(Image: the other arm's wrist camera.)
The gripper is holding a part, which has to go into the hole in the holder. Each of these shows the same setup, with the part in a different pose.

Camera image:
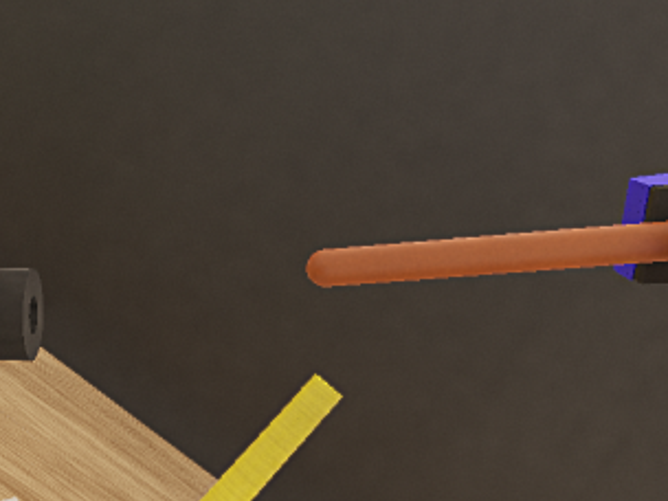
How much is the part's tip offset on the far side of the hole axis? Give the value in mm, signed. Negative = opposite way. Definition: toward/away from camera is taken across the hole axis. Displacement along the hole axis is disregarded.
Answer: 5

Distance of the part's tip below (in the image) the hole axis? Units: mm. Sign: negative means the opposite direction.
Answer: -7

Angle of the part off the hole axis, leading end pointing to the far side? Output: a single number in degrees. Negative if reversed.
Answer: 0

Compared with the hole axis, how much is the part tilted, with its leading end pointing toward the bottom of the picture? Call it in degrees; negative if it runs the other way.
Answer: 5

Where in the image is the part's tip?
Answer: (307, 269)

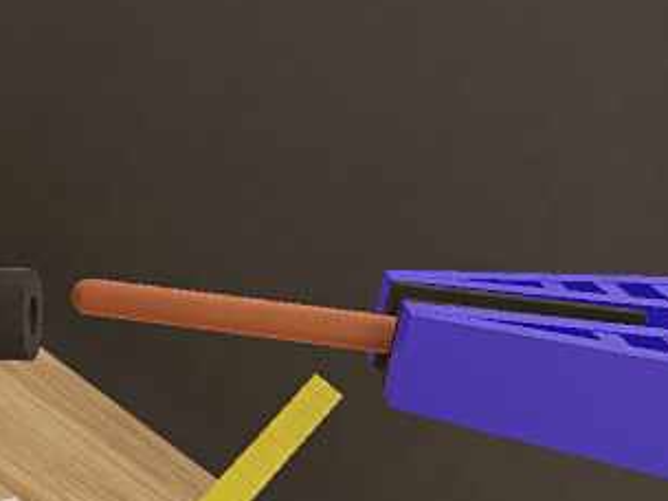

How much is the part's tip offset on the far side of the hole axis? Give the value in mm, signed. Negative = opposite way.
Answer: 3

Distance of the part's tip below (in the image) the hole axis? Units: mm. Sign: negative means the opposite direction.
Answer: -3

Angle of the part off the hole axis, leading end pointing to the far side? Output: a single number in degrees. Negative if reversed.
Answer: -3

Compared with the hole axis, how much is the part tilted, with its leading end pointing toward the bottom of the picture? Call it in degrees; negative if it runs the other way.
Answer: -6

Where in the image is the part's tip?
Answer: (72, 294)

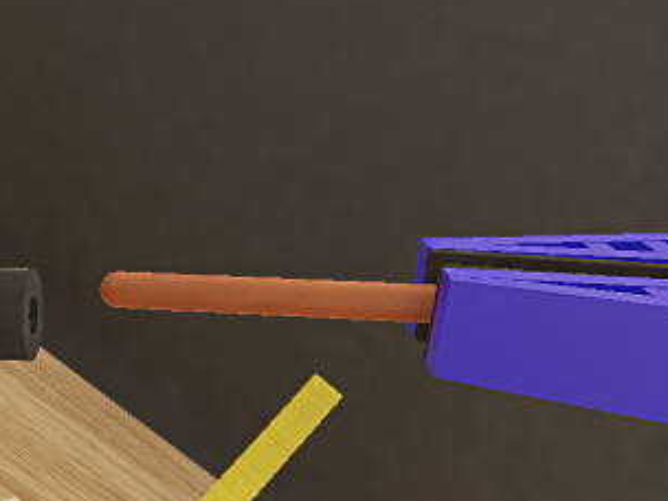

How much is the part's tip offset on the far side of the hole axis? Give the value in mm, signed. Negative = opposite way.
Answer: 2

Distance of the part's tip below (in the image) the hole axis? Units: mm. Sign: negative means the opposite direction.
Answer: -4

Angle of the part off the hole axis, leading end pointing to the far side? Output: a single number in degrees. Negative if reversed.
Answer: -1

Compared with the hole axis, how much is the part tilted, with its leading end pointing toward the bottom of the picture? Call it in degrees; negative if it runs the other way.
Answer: -2

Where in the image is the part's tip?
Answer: (100, 288)

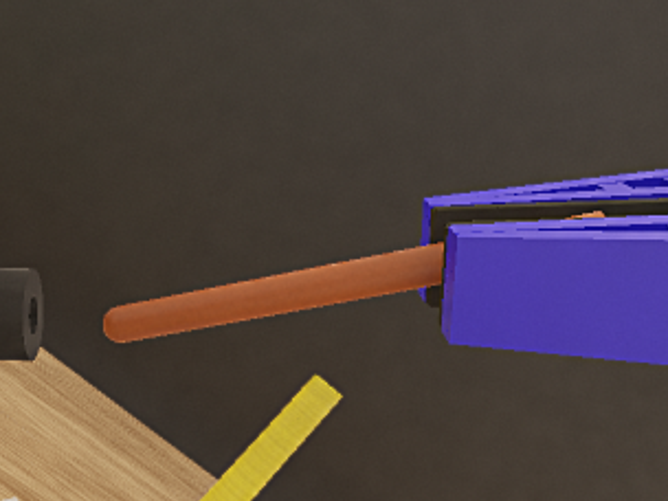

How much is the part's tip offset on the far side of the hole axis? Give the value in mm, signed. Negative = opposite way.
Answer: 2

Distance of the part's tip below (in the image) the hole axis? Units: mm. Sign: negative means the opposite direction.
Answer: 2

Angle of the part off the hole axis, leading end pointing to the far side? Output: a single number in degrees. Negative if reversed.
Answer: 9

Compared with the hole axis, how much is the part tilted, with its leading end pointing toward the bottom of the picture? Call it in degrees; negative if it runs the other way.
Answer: 11

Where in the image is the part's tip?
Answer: (104, 327)

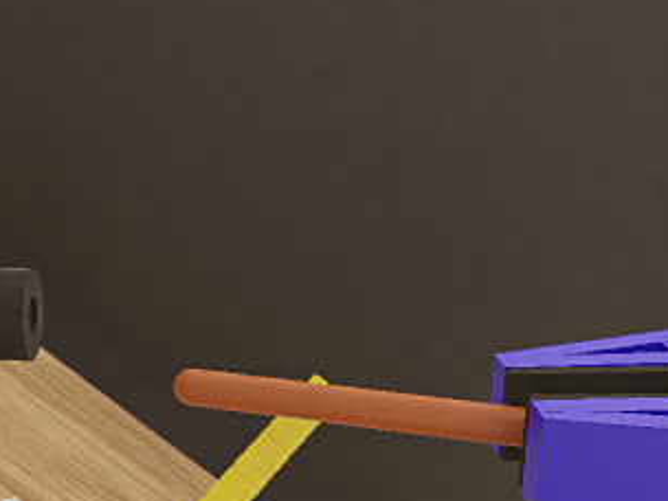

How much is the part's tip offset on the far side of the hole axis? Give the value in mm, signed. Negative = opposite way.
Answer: 4

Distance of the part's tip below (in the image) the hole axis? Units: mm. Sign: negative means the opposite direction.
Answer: 10

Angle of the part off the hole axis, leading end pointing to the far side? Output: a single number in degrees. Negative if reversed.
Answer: 1

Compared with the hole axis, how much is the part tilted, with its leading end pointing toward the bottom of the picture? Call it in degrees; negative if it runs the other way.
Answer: -5

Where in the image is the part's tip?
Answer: (174, 384)

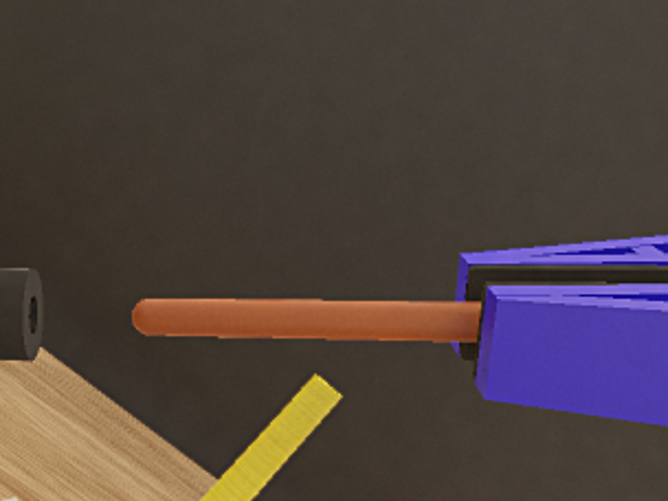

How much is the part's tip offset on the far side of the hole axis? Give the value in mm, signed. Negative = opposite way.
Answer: 0

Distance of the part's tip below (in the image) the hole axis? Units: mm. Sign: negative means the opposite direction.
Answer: 0

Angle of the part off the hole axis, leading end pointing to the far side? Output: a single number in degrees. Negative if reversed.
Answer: 0

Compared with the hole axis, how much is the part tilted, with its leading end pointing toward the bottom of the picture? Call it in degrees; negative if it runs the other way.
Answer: 0

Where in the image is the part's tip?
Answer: (132, 316)

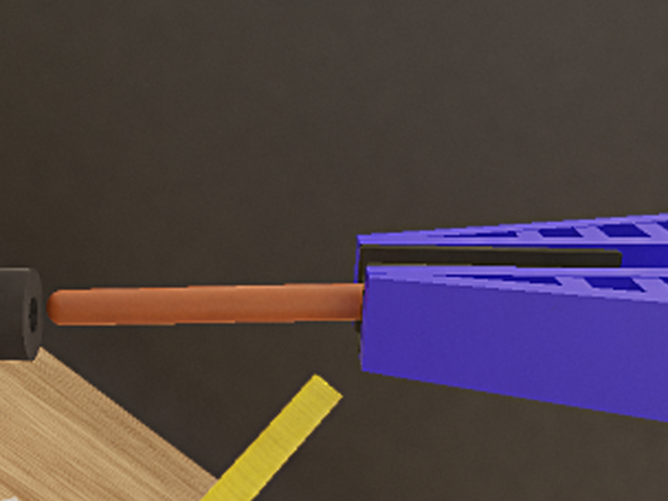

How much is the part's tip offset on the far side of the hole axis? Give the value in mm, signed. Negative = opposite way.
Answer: 3

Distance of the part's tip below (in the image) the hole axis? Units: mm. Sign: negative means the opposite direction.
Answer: -1

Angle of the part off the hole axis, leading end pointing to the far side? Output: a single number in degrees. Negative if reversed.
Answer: -5

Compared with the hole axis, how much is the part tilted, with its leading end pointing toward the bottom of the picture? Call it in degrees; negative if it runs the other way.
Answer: 2

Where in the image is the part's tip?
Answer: (46, 308)

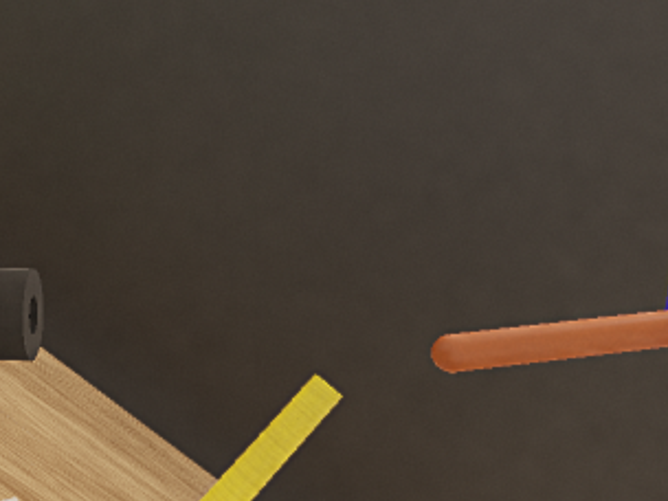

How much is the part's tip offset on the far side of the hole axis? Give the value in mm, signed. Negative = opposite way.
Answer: 5

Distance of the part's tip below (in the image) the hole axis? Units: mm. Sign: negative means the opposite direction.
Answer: 5

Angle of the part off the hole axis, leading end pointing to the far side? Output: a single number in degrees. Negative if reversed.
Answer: -19

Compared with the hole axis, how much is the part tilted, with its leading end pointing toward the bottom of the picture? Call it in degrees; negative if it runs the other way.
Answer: 7

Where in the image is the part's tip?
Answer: (434, 355)
